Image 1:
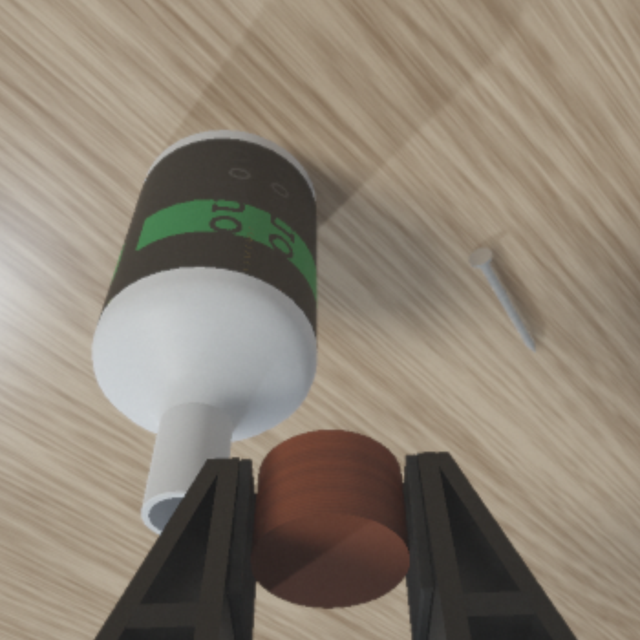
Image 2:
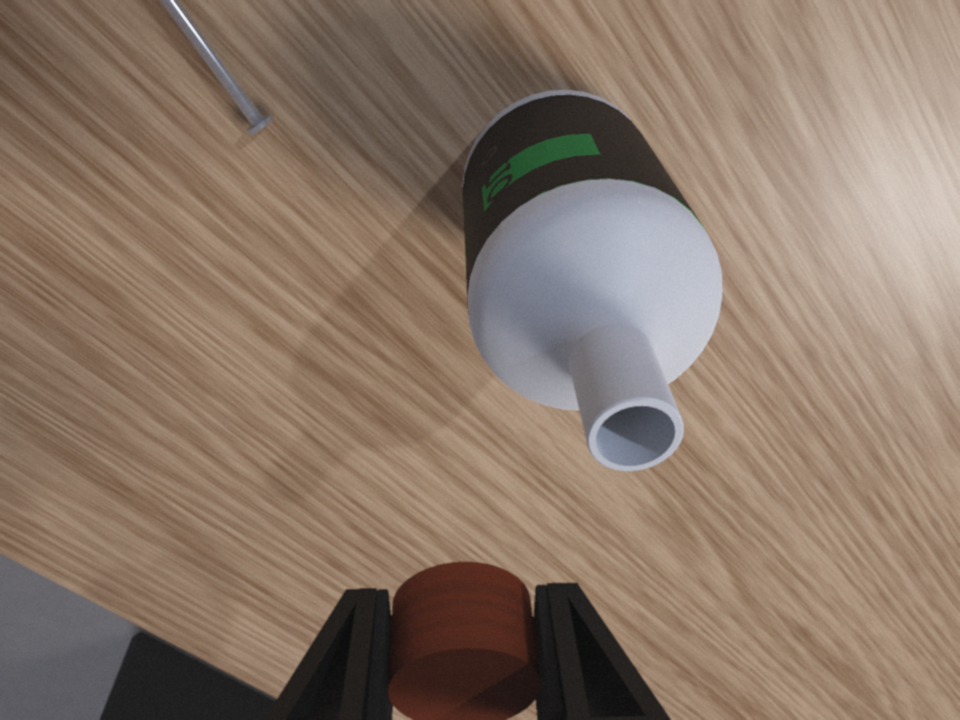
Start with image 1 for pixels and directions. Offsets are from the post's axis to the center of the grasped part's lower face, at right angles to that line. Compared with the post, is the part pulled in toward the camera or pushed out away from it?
Pulled in
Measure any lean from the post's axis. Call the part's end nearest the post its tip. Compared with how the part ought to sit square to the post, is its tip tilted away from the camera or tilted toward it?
Away from the camera
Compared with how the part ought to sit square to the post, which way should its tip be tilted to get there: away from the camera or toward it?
Toward it
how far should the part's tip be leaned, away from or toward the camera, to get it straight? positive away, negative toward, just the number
-2°
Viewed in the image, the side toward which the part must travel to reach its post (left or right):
Left
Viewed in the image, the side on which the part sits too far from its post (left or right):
Right
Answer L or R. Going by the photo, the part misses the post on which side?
R
